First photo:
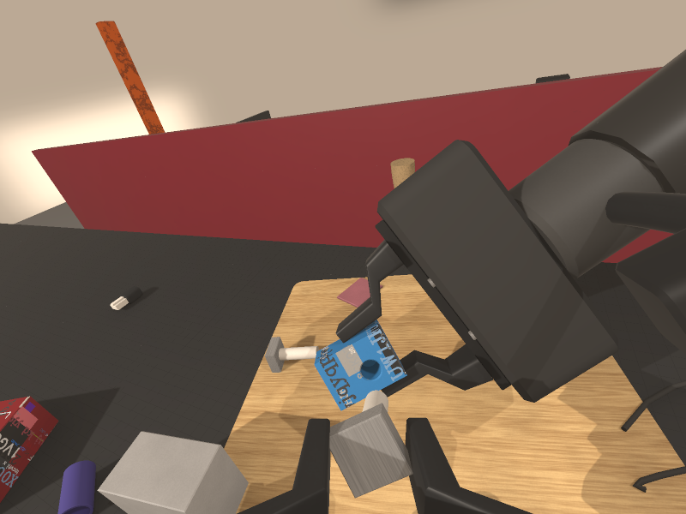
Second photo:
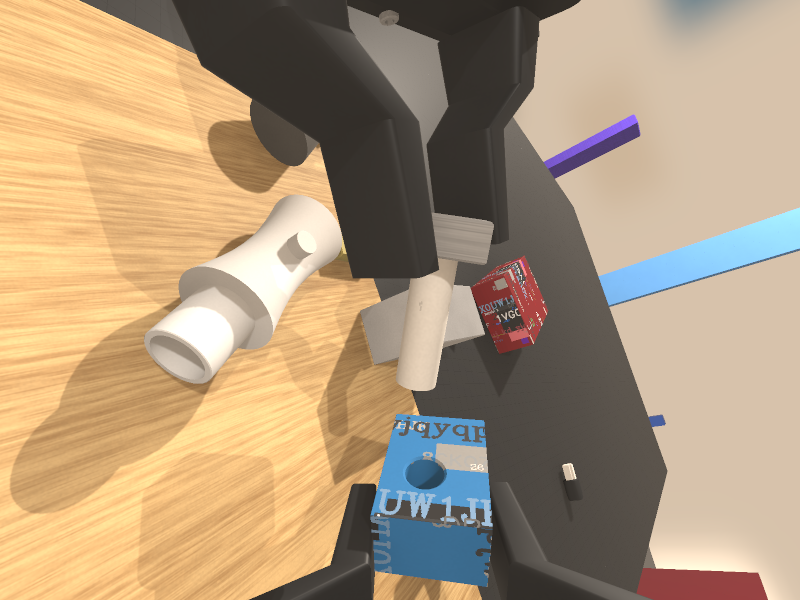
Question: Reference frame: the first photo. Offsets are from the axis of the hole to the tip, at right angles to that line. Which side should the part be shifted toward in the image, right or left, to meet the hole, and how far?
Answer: Right, 0.7 mm

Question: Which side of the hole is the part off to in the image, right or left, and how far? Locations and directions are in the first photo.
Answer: Left, 0.7 mm

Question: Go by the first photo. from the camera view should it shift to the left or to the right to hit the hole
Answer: to the right

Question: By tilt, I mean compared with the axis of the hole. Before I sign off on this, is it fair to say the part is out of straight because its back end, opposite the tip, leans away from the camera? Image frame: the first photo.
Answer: No

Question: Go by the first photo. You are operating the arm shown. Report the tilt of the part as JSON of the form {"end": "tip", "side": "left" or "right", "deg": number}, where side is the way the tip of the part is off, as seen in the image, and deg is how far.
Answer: {"end": "tip", "side": "right", "deg": 9}

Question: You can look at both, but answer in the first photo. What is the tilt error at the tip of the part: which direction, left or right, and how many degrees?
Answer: Right, 9°

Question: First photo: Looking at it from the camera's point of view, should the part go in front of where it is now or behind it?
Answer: front

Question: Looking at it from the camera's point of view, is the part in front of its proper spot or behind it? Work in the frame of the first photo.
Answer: behind

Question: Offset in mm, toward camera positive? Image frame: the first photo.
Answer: -2.7 mm
